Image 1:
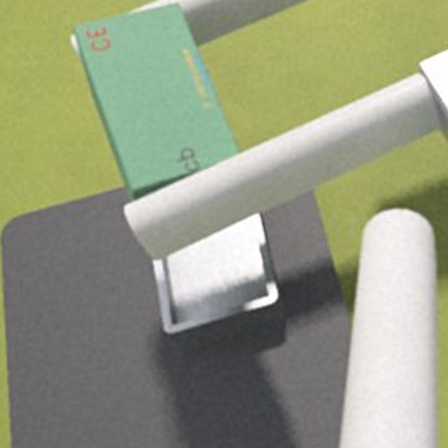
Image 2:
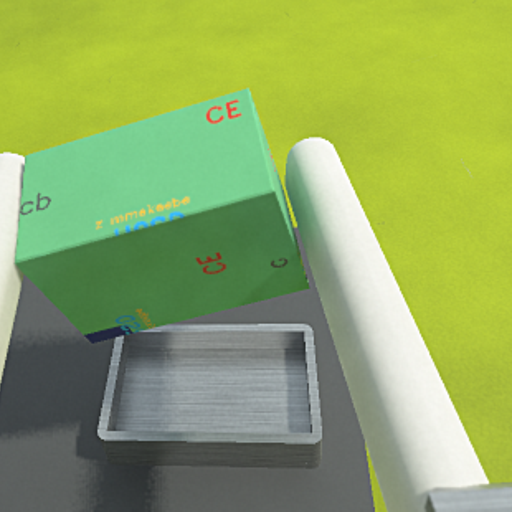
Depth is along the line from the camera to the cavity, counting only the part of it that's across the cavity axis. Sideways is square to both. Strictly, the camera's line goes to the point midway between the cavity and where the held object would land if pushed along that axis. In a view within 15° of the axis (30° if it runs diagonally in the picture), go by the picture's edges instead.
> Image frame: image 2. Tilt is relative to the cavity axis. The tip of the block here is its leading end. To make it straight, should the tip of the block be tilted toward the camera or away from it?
The tip should be tilted 9° toward the camera.

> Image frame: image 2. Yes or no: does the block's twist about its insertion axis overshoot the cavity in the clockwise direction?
No

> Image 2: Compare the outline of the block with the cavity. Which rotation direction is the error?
Counterclockwise

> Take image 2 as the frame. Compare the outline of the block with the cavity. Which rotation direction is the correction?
Clockwise

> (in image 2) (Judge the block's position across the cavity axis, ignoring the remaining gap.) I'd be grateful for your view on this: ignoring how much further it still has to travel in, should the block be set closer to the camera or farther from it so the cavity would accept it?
farther

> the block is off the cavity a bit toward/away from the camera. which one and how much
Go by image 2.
toward, 1 mm

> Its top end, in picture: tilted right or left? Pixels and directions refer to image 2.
left

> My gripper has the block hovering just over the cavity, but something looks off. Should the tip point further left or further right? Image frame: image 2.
Further left.

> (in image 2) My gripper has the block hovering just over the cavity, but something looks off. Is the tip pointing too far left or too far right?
Too far right.
